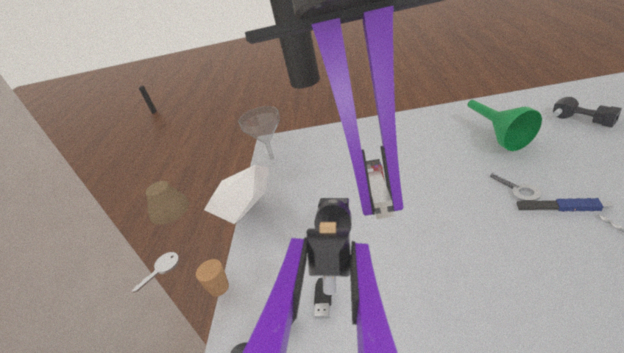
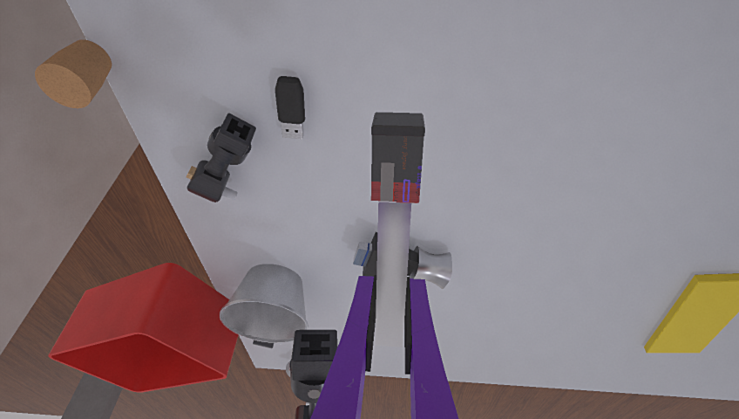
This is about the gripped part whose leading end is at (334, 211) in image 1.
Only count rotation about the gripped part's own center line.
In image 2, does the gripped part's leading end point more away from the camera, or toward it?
Toward

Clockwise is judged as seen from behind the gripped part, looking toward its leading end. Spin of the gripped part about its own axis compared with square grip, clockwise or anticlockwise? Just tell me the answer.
Anticlockwise

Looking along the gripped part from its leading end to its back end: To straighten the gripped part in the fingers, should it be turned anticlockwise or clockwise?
Anticlockwise

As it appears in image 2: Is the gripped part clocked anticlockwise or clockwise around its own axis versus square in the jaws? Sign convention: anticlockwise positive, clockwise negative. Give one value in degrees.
-5
